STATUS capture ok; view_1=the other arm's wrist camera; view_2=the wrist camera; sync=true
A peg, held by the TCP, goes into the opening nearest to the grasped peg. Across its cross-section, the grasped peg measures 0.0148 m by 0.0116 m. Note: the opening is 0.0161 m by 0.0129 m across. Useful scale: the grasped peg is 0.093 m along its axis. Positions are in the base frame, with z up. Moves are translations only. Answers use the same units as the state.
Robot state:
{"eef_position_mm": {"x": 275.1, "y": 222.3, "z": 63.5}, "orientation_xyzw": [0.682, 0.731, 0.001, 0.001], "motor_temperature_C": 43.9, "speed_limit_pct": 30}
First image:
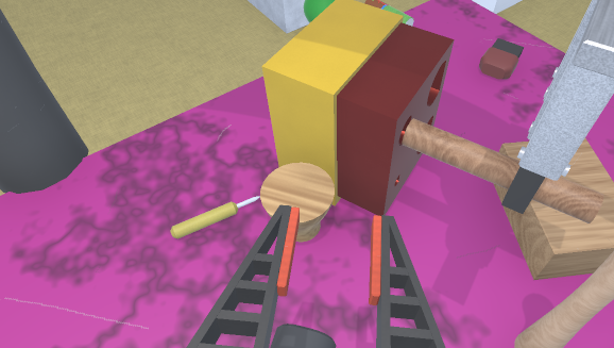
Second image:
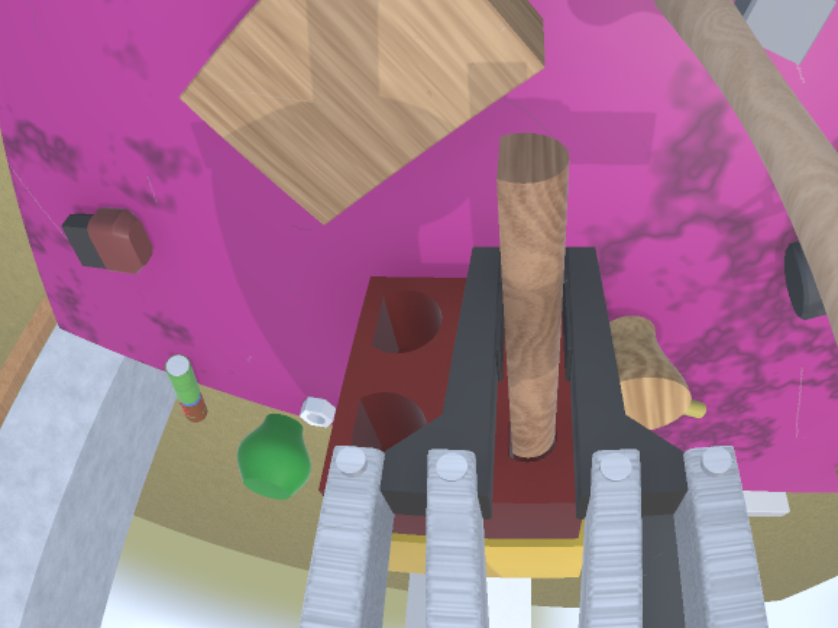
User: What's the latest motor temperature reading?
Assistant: 43.9 C
